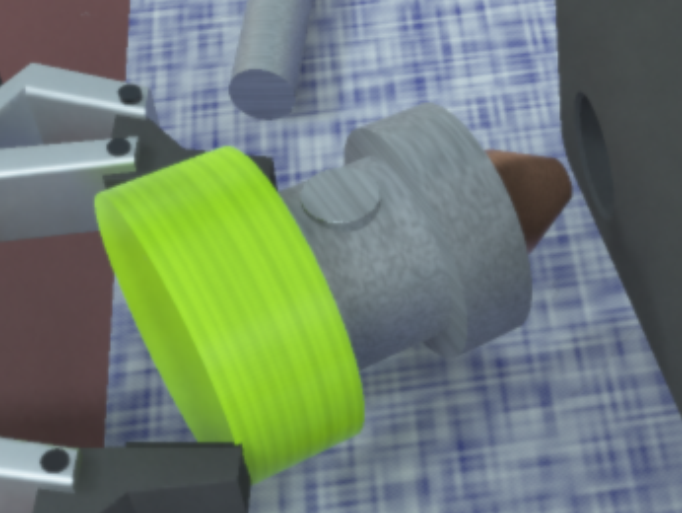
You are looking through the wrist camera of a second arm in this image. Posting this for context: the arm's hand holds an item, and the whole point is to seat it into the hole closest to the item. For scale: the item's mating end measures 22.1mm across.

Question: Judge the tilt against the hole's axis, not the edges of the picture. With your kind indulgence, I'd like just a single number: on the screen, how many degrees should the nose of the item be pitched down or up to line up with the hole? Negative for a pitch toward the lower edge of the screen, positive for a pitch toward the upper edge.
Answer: -8°

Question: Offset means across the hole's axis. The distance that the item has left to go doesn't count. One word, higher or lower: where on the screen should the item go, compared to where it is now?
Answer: higher

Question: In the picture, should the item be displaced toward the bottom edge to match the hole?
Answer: No

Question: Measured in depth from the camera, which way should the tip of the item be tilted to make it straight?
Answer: Toward the camera

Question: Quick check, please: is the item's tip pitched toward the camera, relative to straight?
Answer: No

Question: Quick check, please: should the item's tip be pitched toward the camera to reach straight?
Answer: Yes

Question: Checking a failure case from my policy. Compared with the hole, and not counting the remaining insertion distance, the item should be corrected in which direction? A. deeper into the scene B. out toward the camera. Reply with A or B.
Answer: A

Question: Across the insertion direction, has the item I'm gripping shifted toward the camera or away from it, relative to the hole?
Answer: It has shifted toward the camera.
